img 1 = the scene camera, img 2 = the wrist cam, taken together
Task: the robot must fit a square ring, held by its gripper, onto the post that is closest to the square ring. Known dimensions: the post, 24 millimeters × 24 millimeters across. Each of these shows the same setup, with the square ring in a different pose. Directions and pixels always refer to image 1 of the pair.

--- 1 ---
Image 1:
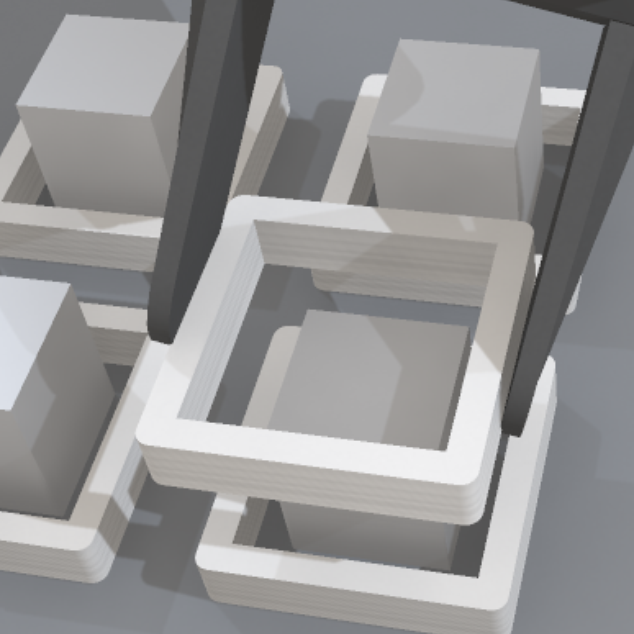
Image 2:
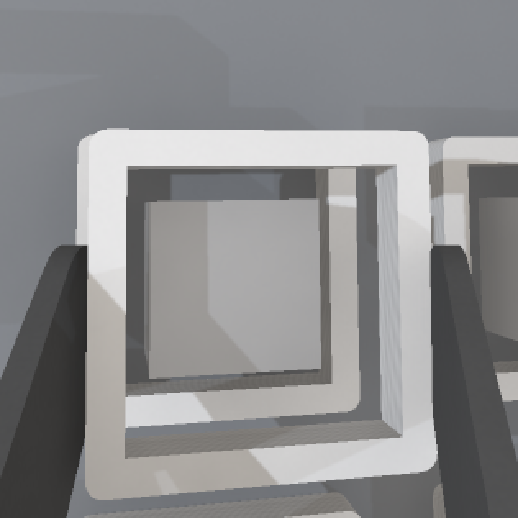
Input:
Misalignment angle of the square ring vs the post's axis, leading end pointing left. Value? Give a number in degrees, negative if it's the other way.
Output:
0
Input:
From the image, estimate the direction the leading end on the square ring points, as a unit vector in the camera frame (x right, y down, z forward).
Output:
[0.08, 0.64, 0.77]

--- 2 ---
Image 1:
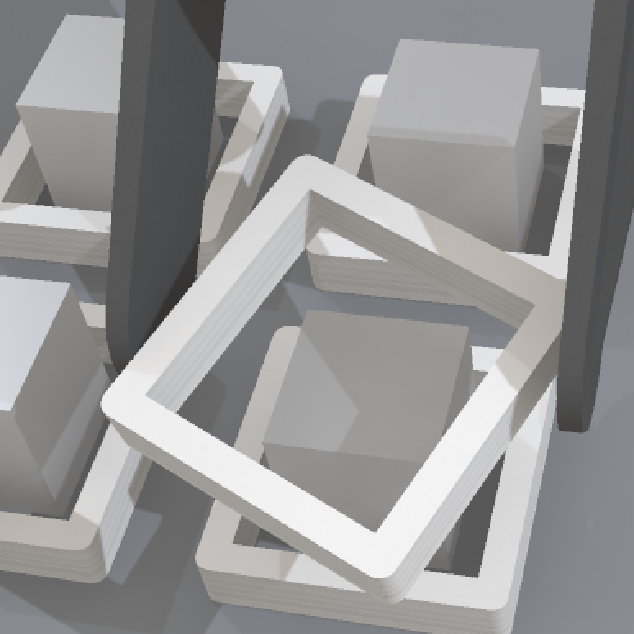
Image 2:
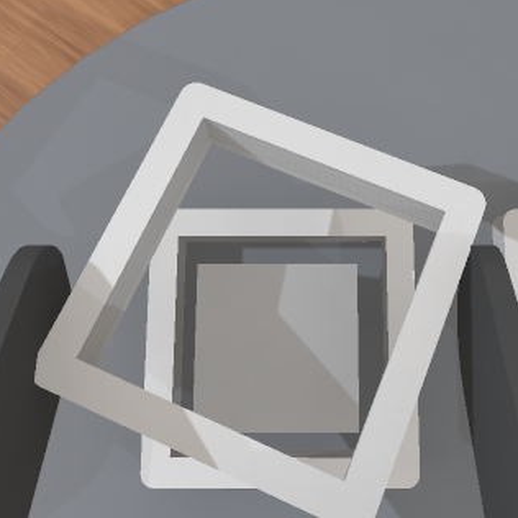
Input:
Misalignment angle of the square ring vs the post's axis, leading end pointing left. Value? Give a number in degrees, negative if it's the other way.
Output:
-4
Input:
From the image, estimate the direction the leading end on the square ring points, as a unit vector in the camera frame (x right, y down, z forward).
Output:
[0.11, 0.48, 0.87]

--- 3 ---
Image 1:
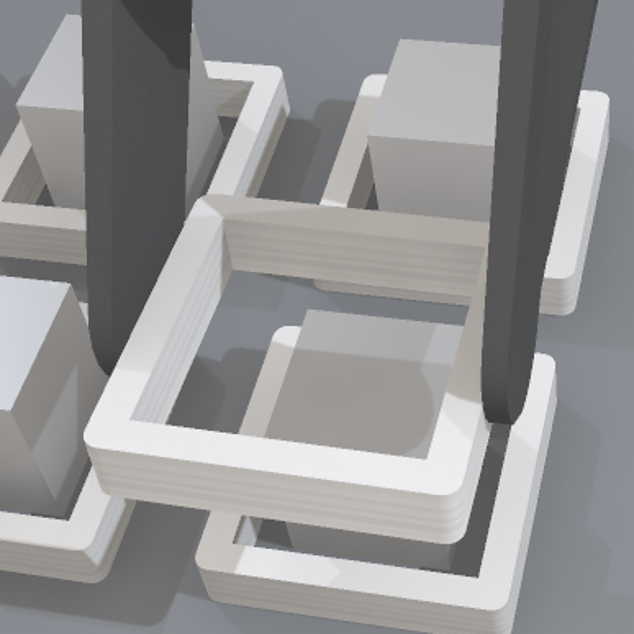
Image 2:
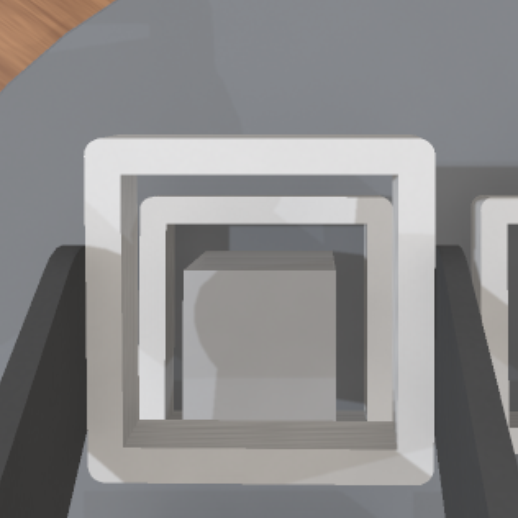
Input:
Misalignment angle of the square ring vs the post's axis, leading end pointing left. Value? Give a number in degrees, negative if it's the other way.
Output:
2
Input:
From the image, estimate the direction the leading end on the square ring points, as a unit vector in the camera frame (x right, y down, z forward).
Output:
[0.05, 0.69, 0.72]

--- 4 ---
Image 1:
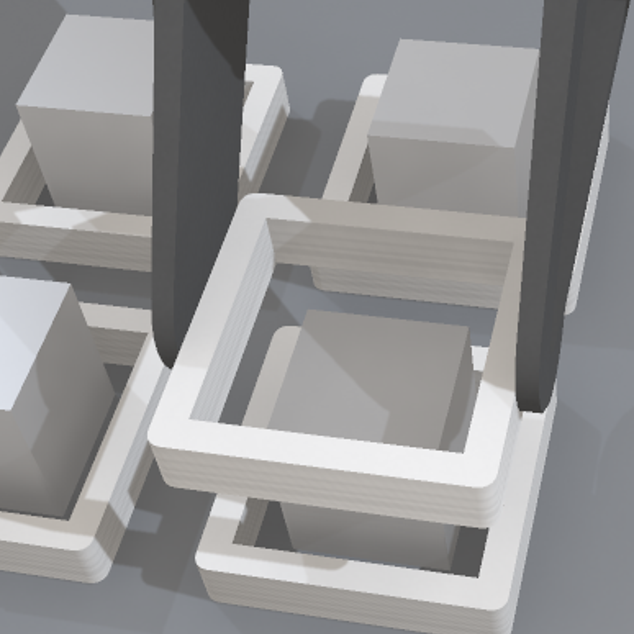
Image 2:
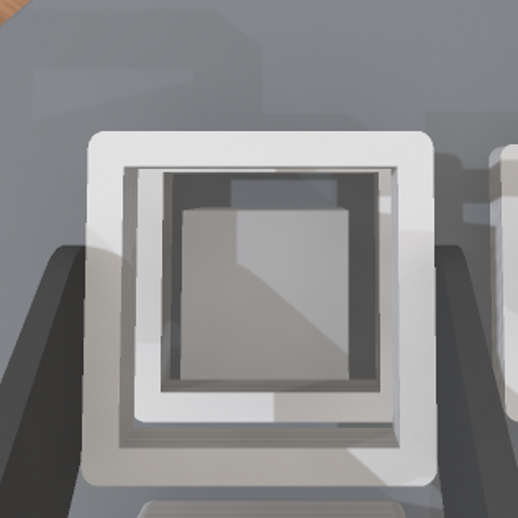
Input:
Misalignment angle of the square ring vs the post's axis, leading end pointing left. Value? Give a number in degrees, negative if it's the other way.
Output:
0
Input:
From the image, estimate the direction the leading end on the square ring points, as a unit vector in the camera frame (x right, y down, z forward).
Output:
[0.07, 0.64, 0.77]

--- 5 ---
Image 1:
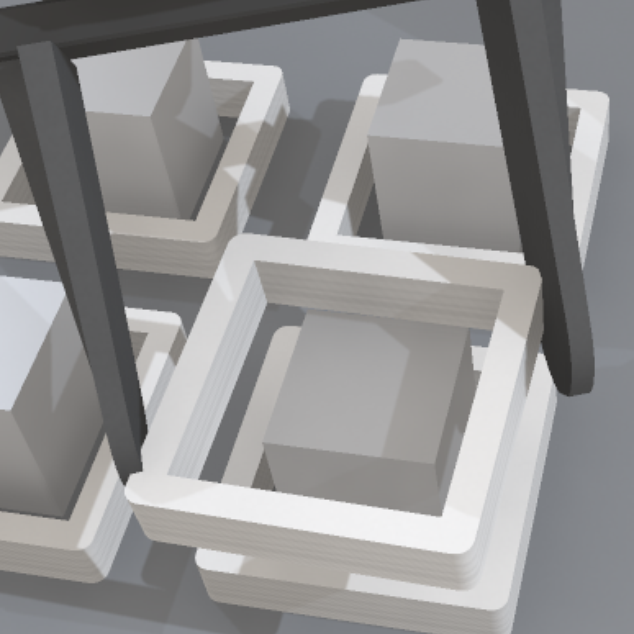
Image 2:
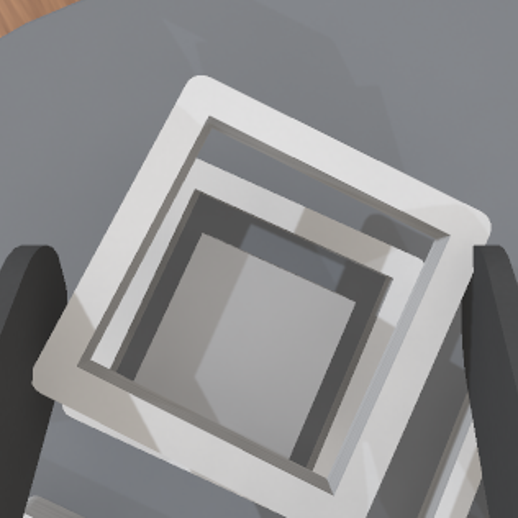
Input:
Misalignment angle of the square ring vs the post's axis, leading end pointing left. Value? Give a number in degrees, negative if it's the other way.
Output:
-2
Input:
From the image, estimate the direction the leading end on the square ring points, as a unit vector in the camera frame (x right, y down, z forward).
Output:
[0.10, 0.61, 0.78]

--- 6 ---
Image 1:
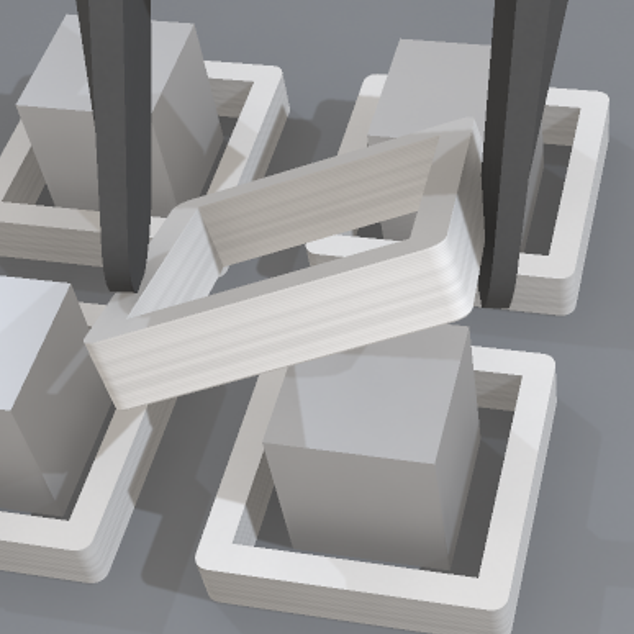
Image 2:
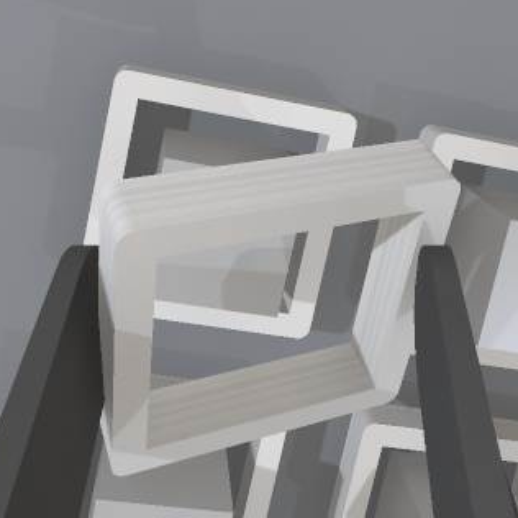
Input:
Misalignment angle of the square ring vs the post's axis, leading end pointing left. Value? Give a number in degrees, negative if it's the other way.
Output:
-10
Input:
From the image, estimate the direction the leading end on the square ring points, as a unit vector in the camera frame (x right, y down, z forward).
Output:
[0.32, 0.86, 0.39]
